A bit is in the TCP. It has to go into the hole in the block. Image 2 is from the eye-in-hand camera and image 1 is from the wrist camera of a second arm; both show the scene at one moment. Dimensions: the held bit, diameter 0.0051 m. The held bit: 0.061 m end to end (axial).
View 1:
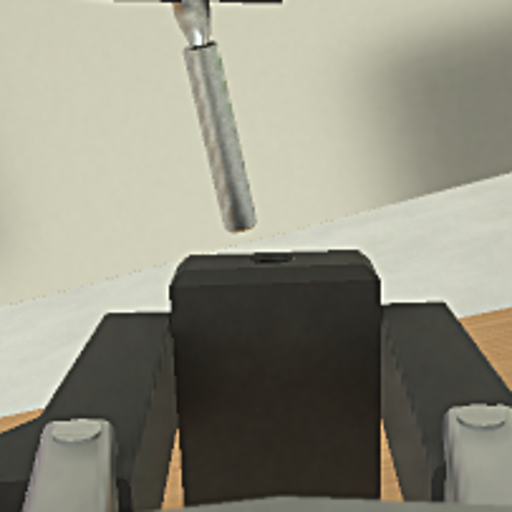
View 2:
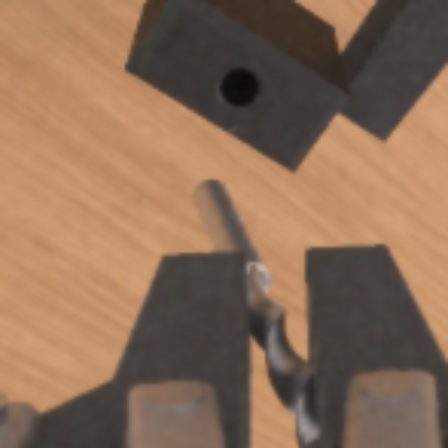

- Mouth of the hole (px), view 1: (271, 259)
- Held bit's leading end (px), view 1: (241, 228)
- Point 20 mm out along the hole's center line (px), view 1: (266, 109)
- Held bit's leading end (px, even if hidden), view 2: (209, 194)
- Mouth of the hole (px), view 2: (239, 89)
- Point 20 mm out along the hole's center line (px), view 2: (238, 144)
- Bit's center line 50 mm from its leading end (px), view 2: (297, 384)
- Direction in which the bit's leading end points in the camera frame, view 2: [-0.25, -0.46, 0.85]
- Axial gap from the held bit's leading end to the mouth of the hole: 2 mm
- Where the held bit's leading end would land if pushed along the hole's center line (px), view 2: (210, 188)
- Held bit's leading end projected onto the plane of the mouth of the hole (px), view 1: (241, 241)

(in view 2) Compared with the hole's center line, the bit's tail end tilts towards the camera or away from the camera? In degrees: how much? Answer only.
Towards, 1.3°

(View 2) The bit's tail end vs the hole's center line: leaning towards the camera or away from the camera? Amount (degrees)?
Towards, 1.3°

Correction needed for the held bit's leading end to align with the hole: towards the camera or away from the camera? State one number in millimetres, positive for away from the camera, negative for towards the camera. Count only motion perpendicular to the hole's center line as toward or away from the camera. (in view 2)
-15

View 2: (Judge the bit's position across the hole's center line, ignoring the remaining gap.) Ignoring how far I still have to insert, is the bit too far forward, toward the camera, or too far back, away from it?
It's too far back.
